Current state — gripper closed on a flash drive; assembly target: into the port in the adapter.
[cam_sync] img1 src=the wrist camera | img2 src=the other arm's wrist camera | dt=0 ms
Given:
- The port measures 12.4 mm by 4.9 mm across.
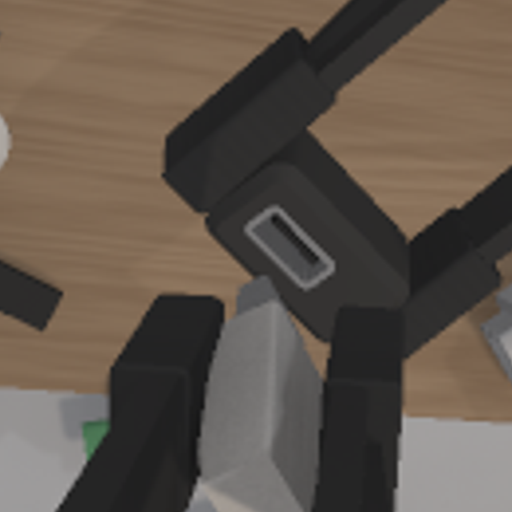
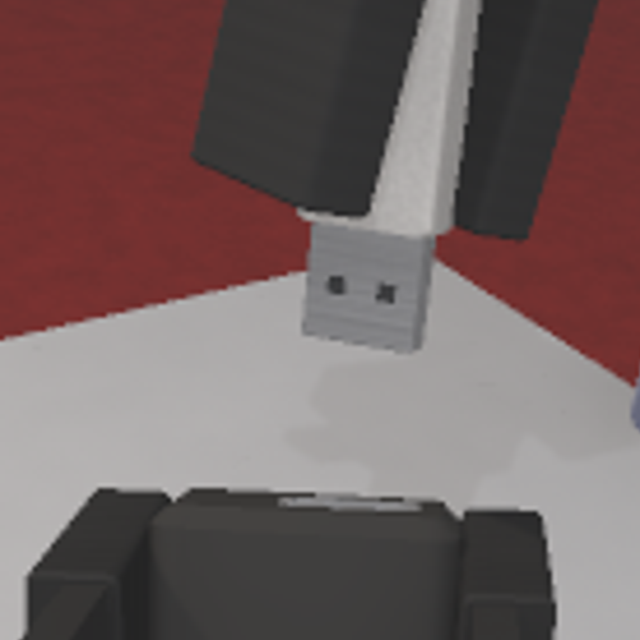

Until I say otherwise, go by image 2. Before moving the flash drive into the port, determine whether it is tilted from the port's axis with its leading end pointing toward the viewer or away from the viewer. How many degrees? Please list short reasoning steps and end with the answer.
If it were straight, the flash drive would be seen about 88° from end-on
It's seen about 79° from end-on
Its back end leans 88 - 79 = 9° toward the viewer, so its leading end points away from the viewer
So: Away, 9°
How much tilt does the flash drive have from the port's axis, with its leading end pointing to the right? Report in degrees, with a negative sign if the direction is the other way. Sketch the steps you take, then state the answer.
Leading end at (362, 341)
10 mm back along its center line: (372, 245)
If it were straight, that would be at (366, 244)
The difference has a component of 6.4 px to the right
At about 9.81 px/mm, that's 6.4 / 9.81 = 0.7 mm
Its back end leans asin(0.7 / 10) = 4° that way, so its leading end points to the left
So: -4
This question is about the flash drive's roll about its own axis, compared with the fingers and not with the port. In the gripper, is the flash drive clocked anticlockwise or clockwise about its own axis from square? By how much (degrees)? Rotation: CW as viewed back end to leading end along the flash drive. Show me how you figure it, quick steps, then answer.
Across its leading end, its midline runs from (307, 331) to (417, 351)
Square in the fingers, that would run from (323, 329) to (402, 354)
So it's rolled about 29° anticlockwise
So: Anticlockwise, 29°
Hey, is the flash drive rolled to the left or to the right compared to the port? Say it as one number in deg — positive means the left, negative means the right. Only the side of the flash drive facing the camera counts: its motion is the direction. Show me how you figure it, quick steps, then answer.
Across its leading end, its midline runs from (307, 331) to (417, 351)
Matched to the port, that would run from (304, 334) to (419, 348)
So it's rolled about 14° to the left
So: +14
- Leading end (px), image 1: (271, 314)
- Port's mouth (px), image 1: (290, 248)
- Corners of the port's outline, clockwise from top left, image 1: (251, 229), (275, 211), (329, 267), (305, 283)
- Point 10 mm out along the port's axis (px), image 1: (285, 284)
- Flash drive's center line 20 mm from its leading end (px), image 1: (268, 383)
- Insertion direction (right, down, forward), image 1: [0.01, -0.56, 0.83]
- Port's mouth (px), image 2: (350, 504)
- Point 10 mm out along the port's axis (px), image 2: (354, 408)
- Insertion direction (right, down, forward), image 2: [-0.05, 0.99, 0.15]
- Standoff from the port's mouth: 17.0 mm
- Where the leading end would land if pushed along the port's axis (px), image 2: (355, 502)
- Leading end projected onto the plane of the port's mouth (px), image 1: (281, 251)
